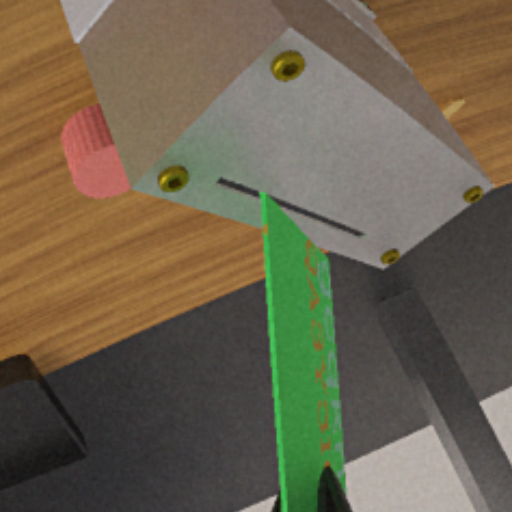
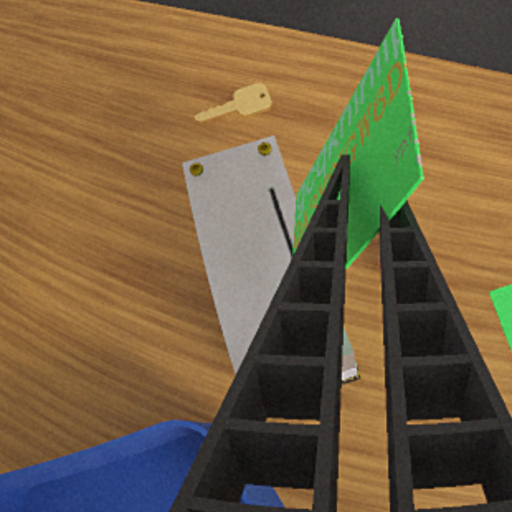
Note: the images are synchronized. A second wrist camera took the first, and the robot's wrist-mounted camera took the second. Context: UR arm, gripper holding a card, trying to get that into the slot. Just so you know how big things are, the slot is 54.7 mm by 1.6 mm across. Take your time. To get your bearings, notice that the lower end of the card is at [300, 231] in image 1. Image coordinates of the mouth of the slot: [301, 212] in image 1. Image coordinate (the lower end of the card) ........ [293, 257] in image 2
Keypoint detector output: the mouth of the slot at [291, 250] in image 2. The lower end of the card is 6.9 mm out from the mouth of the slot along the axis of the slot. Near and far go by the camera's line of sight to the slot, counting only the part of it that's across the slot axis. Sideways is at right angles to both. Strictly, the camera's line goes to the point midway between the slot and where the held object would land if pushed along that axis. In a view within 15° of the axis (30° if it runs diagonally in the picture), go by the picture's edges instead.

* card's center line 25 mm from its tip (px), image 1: [309, 348]
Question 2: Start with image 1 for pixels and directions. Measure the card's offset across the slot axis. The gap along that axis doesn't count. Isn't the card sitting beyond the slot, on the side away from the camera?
No
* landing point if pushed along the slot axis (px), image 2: [296, 263]
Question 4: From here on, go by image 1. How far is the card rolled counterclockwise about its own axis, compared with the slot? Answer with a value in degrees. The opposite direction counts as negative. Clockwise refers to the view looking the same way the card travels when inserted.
-21
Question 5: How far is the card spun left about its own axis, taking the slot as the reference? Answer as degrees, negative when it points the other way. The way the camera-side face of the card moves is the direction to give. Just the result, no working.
-21
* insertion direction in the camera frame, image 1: [-0.41, -0.86, 0.30]
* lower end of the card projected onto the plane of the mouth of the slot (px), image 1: [287, 207]
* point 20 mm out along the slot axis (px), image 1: [340, 284]
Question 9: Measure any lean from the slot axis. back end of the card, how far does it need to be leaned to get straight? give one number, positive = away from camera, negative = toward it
-12°
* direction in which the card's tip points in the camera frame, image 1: [-0.07, -1.00, 0.06]
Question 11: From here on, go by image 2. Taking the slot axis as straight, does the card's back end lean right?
yes
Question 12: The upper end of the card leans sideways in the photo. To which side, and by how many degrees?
Right, 25°
